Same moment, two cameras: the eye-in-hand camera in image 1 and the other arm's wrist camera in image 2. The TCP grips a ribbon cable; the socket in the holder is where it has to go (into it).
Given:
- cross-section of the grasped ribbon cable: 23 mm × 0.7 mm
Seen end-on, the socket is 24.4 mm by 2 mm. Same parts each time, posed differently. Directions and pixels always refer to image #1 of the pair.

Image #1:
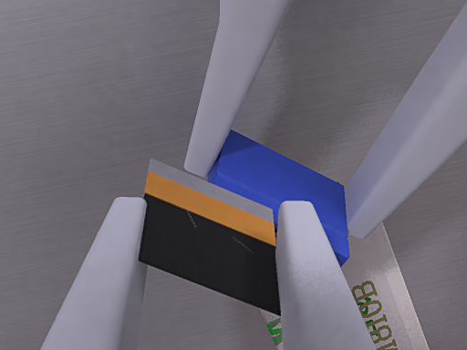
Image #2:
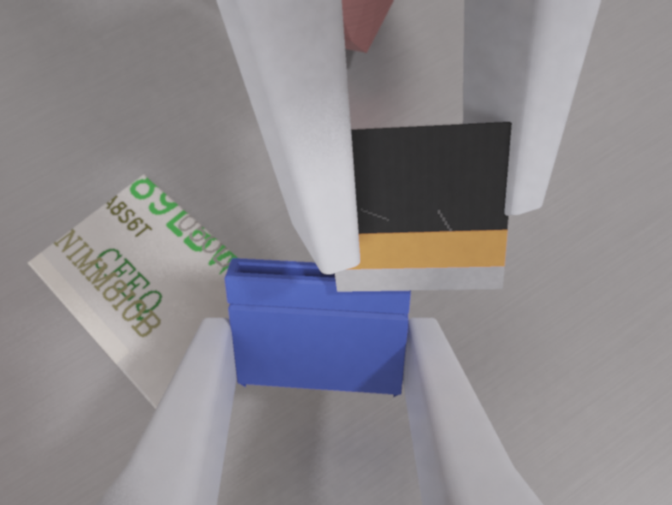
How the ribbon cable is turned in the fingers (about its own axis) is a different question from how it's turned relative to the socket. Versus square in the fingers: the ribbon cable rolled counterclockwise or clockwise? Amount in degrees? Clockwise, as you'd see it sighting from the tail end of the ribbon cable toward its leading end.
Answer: 26 degrees clockwise
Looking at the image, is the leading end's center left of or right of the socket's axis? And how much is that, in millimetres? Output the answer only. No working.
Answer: 12.0 mm left
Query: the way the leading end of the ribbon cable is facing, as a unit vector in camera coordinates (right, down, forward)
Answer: [0.03, -0.51, 0.86]

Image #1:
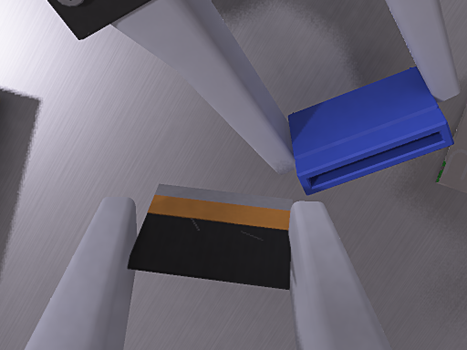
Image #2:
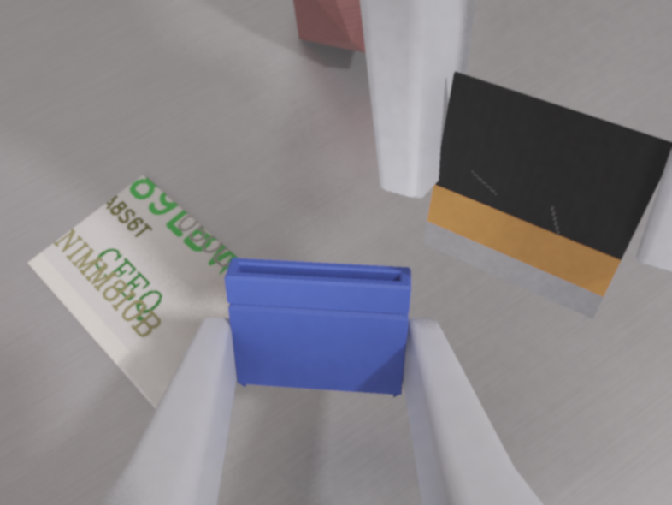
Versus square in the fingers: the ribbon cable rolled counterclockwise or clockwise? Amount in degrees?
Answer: 3 degrees clockwise
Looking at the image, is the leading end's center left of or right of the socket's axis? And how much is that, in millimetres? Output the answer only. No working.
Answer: 26.4 mm left
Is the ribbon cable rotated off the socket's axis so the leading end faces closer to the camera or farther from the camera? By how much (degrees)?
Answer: 8 degrees farther
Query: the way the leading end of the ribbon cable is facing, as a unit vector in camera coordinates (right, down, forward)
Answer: [0.13, -0.40, 0.91]
